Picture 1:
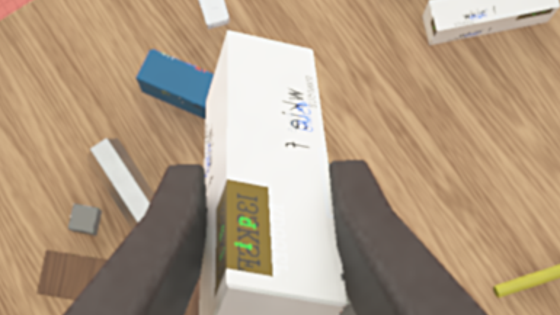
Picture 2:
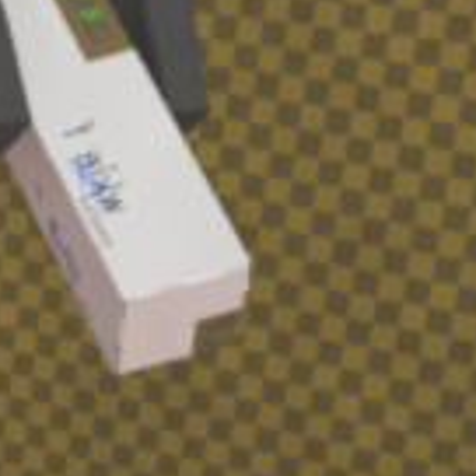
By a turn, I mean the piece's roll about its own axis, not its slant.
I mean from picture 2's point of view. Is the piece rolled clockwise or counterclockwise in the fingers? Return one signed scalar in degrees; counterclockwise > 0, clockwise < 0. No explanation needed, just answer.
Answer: 17.7
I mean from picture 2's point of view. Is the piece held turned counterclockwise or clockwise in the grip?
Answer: counterclockwise
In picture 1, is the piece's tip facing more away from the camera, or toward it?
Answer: away
